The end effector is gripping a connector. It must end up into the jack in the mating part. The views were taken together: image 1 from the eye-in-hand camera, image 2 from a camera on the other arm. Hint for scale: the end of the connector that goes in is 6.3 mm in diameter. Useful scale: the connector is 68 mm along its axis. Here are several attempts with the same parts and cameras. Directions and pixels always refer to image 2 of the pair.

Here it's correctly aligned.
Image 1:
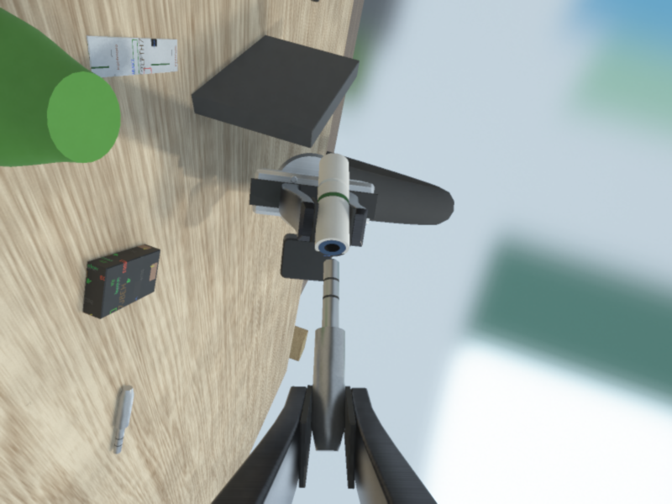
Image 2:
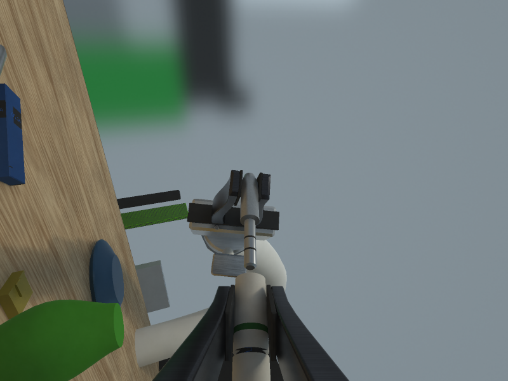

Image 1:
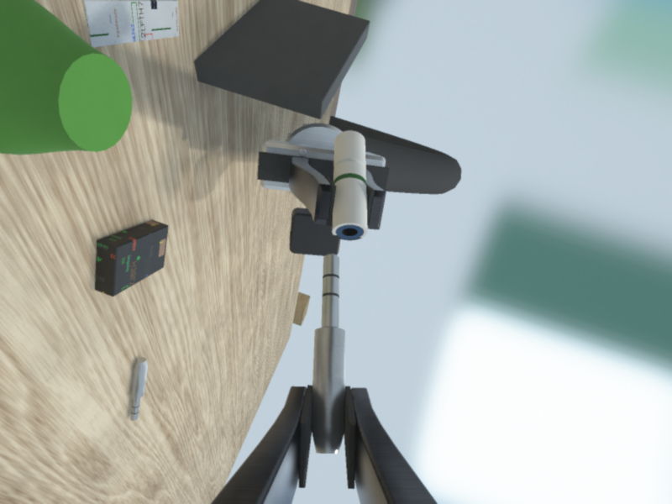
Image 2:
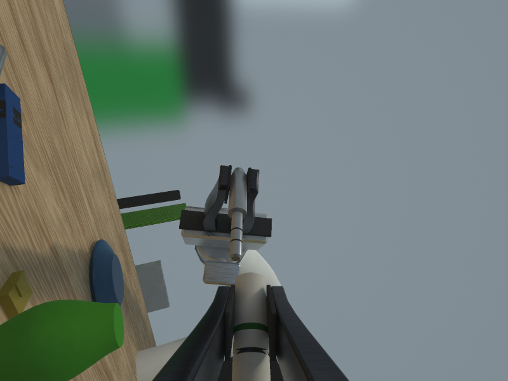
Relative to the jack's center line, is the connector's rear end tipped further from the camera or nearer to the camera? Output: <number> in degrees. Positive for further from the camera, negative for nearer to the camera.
0
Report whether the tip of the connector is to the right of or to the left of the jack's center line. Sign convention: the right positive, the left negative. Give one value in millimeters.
-7.3
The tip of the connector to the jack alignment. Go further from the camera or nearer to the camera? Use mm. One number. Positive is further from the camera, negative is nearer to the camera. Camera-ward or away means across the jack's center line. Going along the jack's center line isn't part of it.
0.6
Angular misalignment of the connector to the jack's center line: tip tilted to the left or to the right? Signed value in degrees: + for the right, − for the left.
0

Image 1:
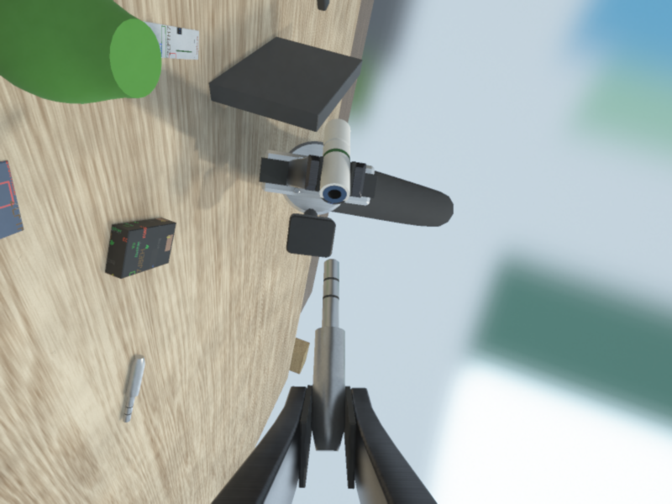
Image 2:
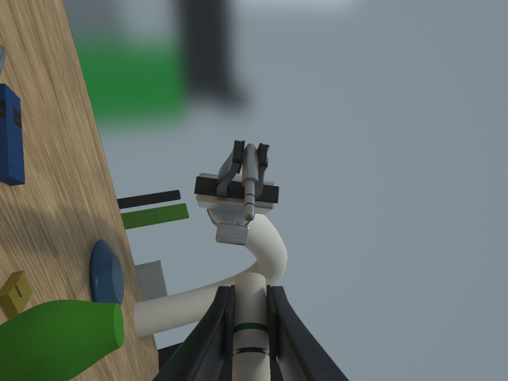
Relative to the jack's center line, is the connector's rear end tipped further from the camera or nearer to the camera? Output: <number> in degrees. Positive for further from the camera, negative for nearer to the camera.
-2
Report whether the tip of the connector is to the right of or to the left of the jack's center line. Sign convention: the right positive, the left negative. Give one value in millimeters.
-0.4
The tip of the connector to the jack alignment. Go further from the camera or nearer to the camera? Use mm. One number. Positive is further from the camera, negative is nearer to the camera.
-2.6
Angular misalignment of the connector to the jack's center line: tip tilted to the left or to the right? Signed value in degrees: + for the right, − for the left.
-1

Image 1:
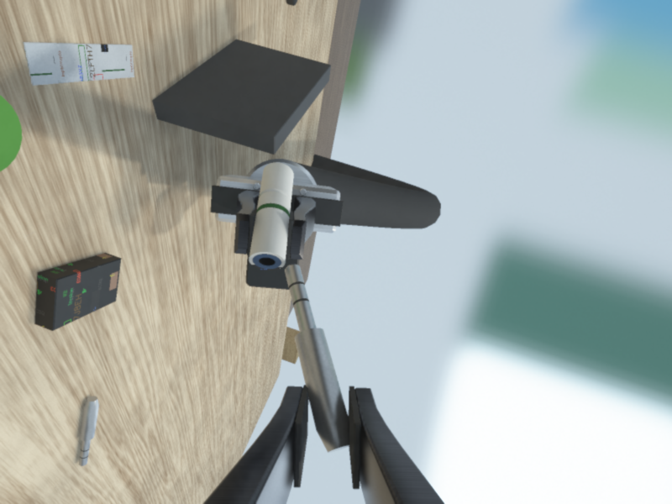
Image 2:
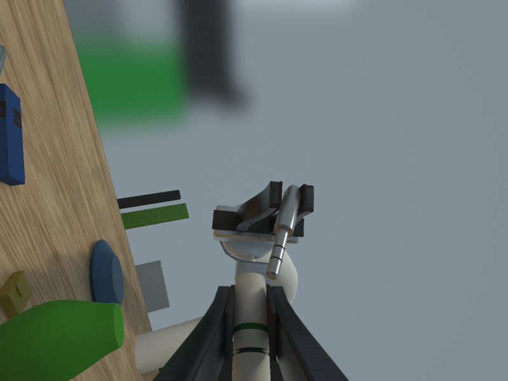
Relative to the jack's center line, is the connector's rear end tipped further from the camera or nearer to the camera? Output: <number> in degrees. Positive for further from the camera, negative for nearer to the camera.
5
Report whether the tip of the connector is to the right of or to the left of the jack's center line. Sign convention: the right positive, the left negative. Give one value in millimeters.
10.2
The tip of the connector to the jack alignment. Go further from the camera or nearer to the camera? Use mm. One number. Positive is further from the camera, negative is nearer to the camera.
0.7
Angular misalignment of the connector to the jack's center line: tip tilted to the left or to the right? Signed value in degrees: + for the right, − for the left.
-16

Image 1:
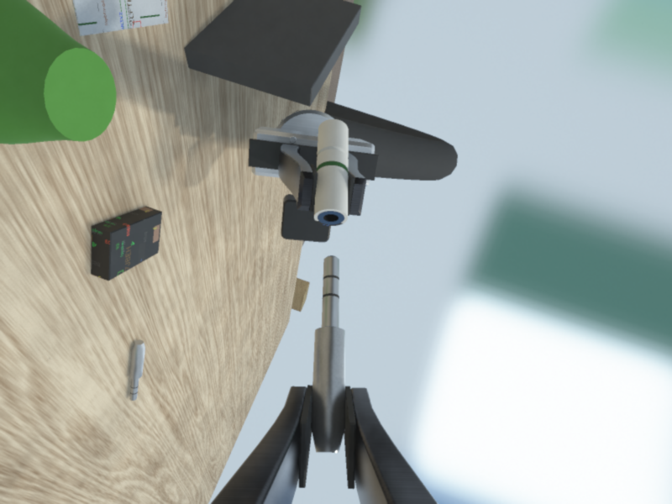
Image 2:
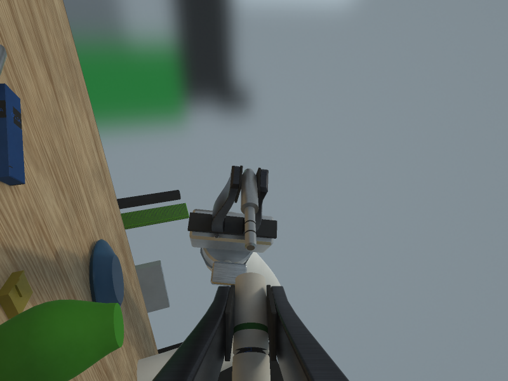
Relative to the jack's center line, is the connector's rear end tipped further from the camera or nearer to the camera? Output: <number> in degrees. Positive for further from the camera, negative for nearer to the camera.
4
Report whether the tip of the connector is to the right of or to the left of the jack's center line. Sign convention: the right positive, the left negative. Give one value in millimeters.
0.4
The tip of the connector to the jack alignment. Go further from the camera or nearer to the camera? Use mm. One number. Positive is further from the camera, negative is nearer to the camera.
-1.9
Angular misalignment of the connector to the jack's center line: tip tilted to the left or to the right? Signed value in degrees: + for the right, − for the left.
1

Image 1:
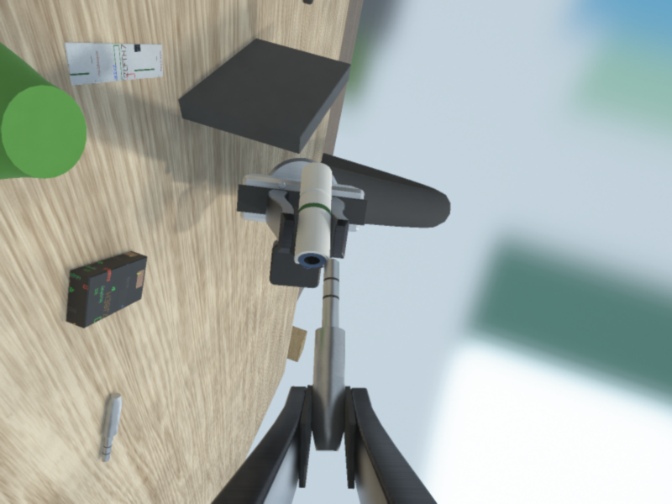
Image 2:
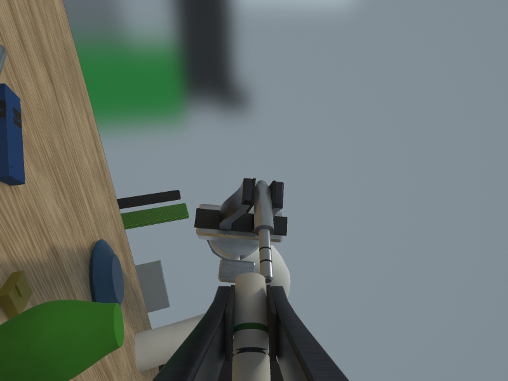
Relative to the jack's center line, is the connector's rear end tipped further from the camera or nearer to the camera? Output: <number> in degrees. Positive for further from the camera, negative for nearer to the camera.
0
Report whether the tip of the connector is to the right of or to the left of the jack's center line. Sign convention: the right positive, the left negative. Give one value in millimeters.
8.0
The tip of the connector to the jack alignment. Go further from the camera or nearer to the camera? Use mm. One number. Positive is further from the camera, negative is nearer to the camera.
-1.5
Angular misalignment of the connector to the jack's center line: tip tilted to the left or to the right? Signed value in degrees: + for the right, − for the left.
0
